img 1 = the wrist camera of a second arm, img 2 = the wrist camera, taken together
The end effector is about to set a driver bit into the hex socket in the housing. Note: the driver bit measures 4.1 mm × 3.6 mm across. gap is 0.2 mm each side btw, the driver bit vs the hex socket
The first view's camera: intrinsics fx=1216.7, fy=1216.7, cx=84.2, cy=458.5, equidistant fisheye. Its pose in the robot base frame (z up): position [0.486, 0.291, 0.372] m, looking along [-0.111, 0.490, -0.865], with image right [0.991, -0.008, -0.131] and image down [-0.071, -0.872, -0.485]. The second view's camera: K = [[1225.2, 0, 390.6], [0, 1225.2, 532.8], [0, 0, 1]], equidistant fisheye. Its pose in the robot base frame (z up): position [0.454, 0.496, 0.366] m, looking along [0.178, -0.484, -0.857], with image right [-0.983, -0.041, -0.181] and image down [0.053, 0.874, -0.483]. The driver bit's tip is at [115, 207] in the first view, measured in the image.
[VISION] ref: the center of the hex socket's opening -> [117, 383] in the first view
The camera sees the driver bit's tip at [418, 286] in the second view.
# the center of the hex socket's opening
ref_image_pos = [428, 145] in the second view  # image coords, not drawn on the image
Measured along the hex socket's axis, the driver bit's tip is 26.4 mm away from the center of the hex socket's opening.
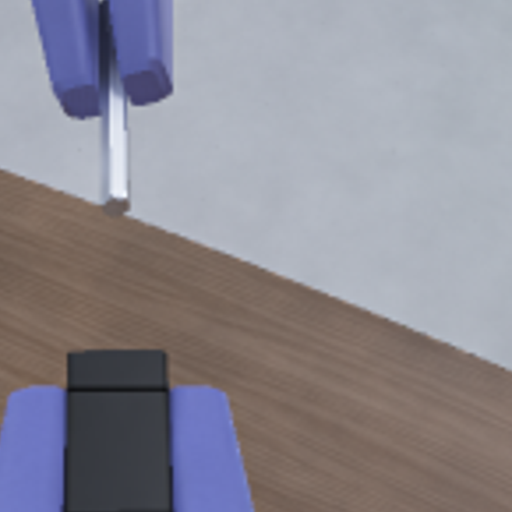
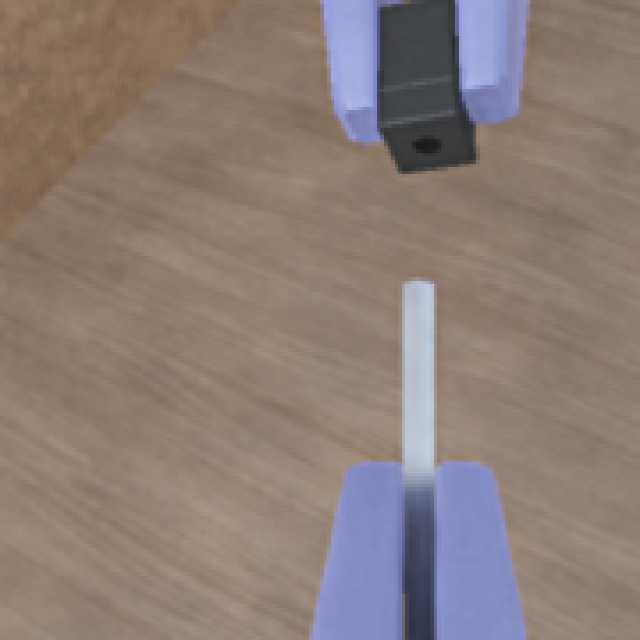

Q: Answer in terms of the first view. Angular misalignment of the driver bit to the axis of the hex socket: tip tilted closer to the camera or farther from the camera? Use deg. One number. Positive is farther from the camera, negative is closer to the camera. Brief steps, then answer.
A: Tip at [115, 207]
30 mm back along its center line: [113, 80]
If it were straight, that would be at [114, 80]
The difference has a component of 0.1 px closer to the camera
At about 5.45 px/mm, that's 0.1 / 5.45 = 0.0 mm
Its tail end leans asin(0.0 / 30) = 0° that way
Answer: 0
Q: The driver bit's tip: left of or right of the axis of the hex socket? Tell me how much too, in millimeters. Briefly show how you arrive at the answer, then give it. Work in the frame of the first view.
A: Tip at [115, 207], hex socket at [117, 383]
Gap along the axis ≈ 26.4 mm
Pushed straight in, it lands at [116, 353]
Its miss has a component of 0.8 px left
Scale that way ≈ 8.48 px/mm
Offset = 0.8 / 8.48 = 0.1 mm
Answer: Left, 0.1 mm
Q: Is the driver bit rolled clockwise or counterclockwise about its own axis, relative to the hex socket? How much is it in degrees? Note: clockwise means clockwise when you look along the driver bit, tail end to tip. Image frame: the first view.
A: Can't tell exactly from this view: somewhere between 38° clockwise and 2° clockwise. I'd look again from closer, or from another side.
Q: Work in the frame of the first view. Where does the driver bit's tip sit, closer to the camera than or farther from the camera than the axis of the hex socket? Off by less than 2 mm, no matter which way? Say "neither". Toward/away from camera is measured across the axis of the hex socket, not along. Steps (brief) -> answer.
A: The first view: tip at [115, 207], hex socket at [117, 383]
The second view: tip at [418, 286], hex socket at [428, 145]
Let g be the gap along the axis, d the offset away from the first view's camera, and s the offset to the right in the first view
s ≈ -0.1 mm
In the first view it looks 23.1 mm out along the axis: 0.75 g - 0.67 d = 23.1
In the second view it looks 17.6 mm out along the axis: 0.78 g + 0.6 d + 0.16 s = 17.6
Solving: g = 26.4 mm, d = -4.9 mm
Answer: Closer
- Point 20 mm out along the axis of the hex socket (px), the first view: [116, 269]
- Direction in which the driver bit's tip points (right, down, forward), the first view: [-0.01, 0.79, -0.62]
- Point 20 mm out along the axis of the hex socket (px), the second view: [428, 265]
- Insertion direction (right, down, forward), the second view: [0.01, -0.94, 0.35]
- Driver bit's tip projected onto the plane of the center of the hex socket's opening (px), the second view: [418, 123]
